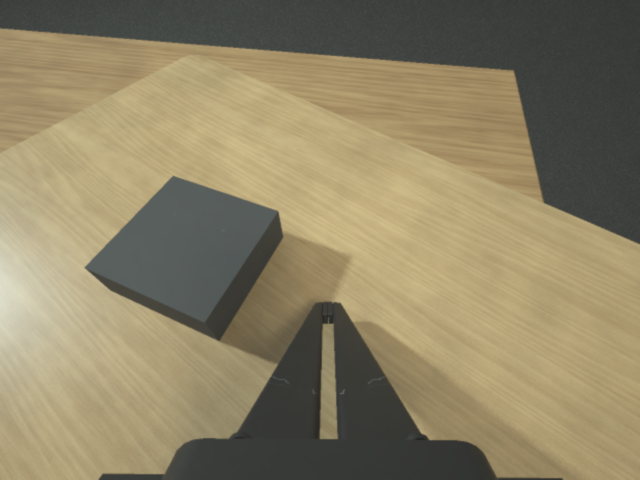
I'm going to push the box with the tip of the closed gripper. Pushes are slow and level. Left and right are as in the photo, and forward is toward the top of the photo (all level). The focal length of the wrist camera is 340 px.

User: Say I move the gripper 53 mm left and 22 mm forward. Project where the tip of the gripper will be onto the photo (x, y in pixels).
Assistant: (231, 270)

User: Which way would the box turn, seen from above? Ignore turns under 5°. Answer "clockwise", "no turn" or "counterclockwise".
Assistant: no turn

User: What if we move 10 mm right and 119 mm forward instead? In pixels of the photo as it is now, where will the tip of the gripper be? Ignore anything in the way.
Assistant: (339, 152)
